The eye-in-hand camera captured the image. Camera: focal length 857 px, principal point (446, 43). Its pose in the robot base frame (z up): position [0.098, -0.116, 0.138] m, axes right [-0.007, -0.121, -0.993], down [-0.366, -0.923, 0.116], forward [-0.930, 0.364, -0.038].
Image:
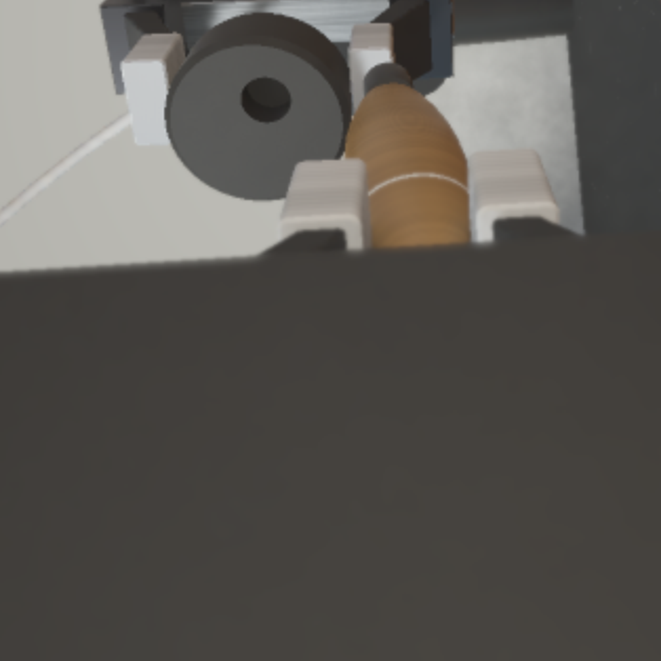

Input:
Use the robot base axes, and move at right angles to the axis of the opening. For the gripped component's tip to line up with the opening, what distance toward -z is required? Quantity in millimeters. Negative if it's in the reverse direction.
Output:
-28

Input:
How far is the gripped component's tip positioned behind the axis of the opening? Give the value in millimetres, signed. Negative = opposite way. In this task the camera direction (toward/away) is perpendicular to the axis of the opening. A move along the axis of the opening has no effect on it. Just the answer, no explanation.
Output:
-10

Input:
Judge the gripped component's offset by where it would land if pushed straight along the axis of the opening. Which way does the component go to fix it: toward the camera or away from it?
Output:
Away from the camera, 10 mm.

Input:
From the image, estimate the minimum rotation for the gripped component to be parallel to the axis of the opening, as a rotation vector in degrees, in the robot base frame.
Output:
[-4, -4, -5]

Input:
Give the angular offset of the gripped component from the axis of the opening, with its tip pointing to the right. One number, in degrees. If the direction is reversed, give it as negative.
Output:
-4

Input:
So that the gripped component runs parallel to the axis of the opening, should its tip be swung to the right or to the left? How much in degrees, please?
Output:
Right, 4 deg

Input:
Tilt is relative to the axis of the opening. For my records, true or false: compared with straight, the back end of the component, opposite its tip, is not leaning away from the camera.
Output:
True

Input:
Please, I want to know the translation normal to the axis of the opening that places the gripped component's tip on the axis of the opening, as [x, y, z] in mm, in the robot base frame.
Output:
[-1.4, -0.3, 27.5]

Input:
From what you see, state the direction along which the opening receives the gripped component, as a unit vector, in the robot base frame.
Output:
[-0.73, 0.68, -0.03]

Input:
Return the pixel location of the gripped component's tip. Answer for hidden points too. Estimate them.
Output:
(387, 85)

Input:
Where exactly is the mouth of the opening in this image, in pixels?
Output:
(266, 100)

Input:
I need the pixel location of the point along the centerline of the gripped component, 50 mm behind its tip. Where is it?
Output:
(408, 177)

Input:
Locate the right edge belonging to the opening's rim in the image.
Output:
(290, 104)

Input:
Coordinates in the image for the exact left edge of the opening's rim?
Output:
(240, 95)

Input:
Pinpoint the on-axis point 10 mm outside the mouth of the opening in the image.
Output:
(259, 120)

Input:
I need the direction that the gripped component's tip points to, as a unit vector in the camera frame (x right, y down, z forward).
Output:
[-0.14, -0.26, 0.95]

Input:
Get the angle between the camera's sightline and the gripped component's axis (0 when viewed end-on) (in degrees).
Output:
19 deg

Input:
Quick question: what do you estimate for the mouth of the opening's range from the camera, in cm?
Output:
19.7 cm

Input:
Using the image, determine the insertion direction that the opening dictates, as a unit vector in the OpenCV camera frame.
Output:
[-0.05, -0.36, 0.93]

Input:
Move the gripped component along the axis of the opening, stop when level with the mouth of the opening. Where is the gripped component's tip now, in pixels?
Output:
(387, 82)

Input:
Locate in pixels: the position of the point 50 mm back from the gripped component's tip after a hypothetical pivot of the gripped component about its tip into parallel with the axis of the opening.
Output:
(382, 205)
